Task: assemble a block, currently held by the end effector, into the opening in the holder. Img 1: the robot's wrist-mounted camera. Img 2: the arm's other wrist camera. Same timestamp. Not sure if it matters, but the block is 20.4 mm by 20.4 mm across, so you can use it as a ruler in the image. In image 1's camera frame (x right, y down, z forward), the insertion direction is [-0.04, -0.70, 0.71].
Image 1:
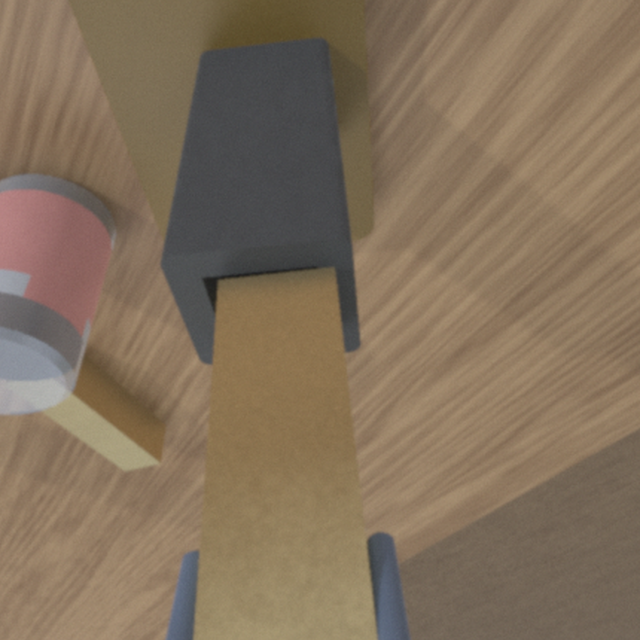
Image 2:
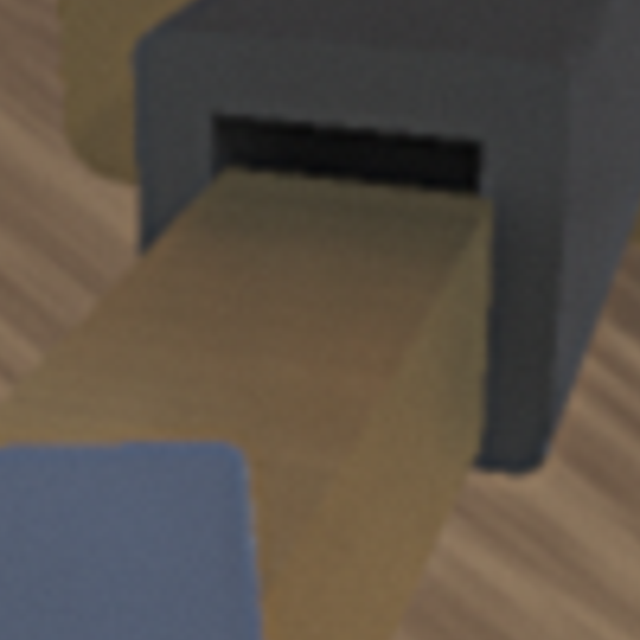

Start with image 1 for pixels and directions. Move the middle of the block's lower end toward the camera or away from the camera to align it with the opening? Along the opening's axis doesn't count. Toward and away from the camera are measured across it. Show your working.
Image 1: leading end at [284, 307], opening at [268, 308]
Image 2: leading end at [357, 305], opening at [342, 256]
Let g be the gap along the axis, d the offset away from image 1's camera, and s the offset to the right in image 1
s ≈ 2.9 mm
In image 1 it looks -0.2 mm out along the axis: 0.78 g + 0.63 d - 0.01 s = -0.2
In image 2 it looks 3.1 mm across the axis (right is positive): -0.91 d + 0.41 s = 3.1
Solving: g = 1.5 mm, d = -2.1 mm
Answer: Away
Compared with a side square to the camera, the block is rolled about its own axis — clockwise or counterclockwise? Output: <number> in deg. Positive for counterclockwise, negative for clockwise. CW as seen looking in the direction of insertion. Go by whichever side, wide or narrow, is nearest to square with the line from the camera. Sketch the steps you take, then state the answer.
Across its leading end, its midline runs from [233, 313] to [335, 302]
Square to the camera, that would run from [232, 309] to [335, 305]
So it's rolled about 7° counterclockwise
Answer: +7
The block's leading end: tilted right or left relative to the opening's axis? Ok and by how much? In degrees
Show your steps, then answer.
Leading end at [284, 307]
50 mm back along its center line: [294, 613]
If it were straight, that would be at [286, 614]
The difference has a component of 8.2 px right
At about 7.84 px/mm, that's 8.2 / 7.84 = 1.0 mm
Its back end leans asin(1.0 / 50) = 1° that way, so its leading end points left
Answer: 1 degree left
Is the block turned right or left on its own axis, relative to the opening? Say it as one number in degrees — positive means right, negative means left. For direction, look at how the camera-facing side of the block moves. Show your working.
Across its leading end, its midline runs from [233, 313] to [335, 302]
Matched to the opening, that would run from [233, 313] to [335, 302]
So it's rolled about 0°
Answer: 0
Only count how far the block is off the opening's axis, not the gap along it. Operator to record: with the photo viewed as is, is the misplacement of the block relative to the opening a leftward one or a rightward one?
Rightward
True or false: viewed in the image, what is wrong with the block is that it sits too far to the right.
True
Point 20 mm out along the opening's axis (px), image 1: [267, 402]
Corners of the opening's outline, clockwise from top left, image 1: [201, 277], [318, 266], [328, 336], [225, 345]
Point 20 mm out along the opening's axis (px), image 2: [257, 370]
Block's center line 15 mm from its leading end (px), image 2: [297, 397]
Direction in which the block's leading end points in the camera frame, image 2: [0.39, -0.36, 0.85]
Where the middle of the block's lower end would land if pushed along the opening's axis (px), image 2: [362, 297]
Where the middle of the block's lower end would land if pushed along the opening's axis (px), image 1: [284, 301]
